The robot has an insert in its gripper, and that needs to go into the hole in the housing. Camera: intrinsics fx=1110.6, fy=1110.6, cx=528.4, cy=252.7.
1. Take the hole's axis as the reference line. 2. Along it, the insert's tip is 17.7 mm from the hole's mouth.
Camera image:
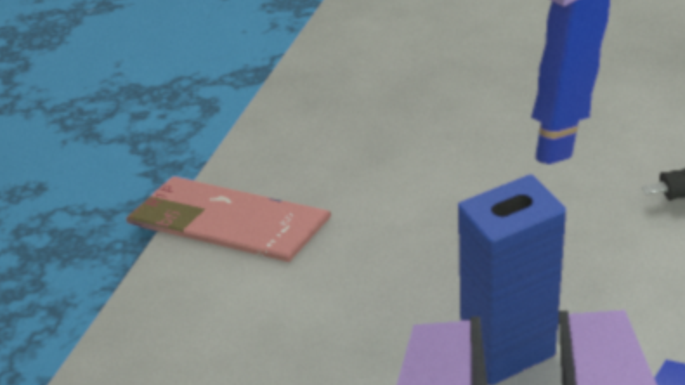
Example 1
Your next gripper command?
Tilt the insert's tail end 7 deg to the left and 16 deg toward the viewer, pivoting on its tip. Turn it 14 deg clockwise, as seen from its tail end. Shift the insert 8.3 mm to the left and 4.4 mm away from the viewer. Then guide it straight in.
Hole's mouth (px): [512, 205]
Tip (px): [553, 157]
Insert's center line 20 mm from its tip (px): [570, 64]
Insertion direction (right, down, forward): [-0.03, 0.71, 0.70]
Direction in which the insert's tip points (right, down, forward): [-0.15, 0.87, 0.47]
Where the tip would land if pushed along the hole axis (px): [549, 220]
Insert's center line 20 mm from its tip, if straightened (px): [558, 77]
